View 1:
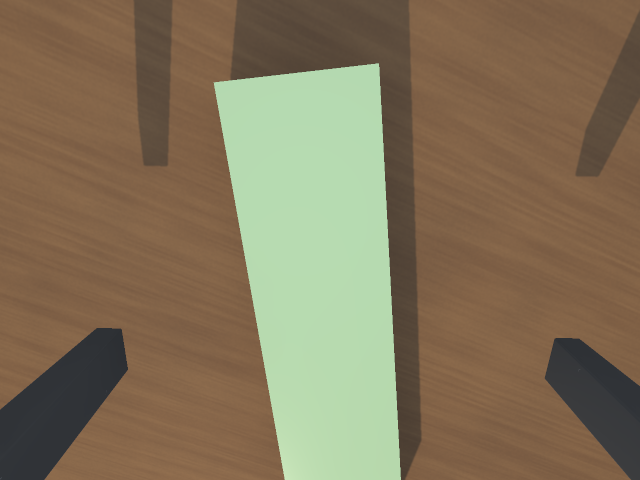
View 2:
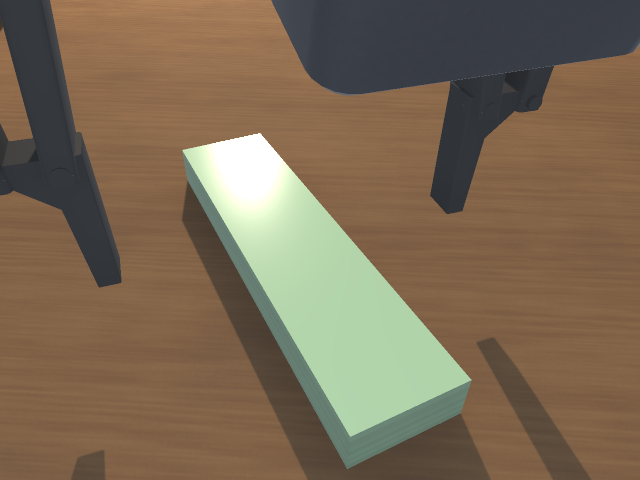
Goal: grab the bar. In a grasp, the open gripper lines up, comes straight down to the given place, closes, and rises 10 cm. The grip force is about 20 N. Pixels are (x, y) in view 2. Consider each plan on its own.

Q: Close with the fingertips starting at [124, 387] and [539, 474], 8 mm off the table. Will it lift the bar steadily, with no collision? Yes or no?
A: No

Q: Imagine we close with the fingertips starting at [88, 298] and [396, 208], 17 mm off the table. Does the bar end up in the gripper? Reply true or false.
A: false
